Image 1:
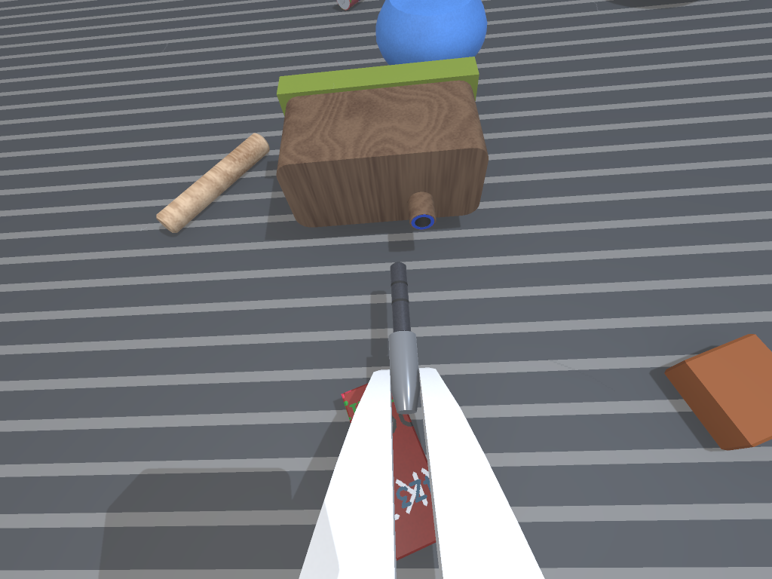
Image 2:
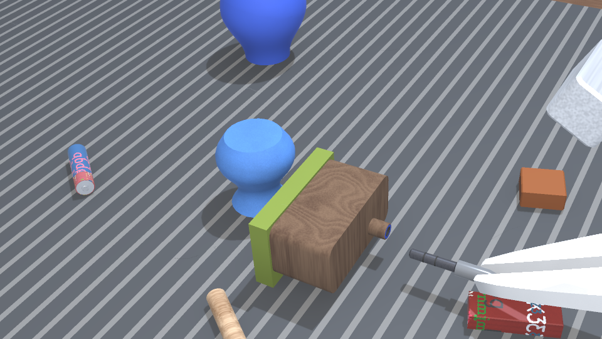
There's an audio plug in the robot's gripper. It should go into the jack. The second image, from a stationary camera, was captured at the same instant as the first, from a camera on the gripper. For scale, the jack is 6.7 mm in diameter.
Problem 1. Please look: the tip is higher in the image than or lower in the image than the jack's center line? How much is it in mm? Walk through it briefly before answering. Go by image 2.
Tip at (410, 252), jack at (387, 231)
Gap along the axis ≈ 20.2 mm
Pushed straight in, it lands at (380, 242)
Its miss has a component of 12.9 px down in the image
Scale that way ≈ 1.59 px/mm
Offset = 12.9 / 1.59 = 8.1 mm
Answer: 8.1 mm lower
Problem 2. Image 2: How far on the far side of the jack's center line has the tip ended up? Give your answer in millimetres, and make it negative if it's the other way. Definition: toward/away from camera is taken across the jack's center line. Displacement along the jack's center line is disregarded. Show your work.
Image 2: tip at (410, 252), jack at (387, 231)
Image 1: tip at (398, 265), jack at (422, 222)
Let g be the gap along the axis, d the offset away from image 2's camera, and s the offset downward in image 2
s ≈ 8.1 mm
In image 2 it looks 16.9 mm out along the axis: 0.96 g + 0.29 d = 16.9
In image 1 it looks -11.3 mm across the axis (right is positive): 0.64 d - 0.77 s = -11.3
Solving: g = 20.0 mm, d = -7.9 mm
Answer: -7.9
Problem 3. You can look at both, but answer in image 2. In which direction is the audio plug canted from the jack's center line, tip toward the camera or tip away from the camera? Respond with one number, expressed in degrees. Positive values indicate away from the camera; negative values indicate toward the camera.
1
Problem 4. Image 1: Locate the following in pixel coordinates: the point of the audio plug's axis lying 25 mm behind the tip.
(401, 323)
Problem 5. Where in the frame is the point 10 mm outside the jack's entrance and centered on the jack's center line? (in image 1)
(424, 241)
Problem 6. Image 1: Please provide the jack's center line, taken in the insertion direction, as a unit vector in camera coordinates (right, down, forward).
[-0.04, -0.88, 0.48]
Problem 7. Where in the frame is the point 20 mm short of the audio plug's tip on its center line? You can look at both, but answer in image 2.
(441, 262)
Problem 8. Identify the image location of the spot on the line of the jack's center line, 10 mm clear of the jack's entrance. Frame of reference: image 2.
(402, 236)
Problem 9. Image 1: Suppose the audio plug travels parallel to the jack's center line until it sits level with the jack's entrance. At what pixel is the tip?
(395, 224)
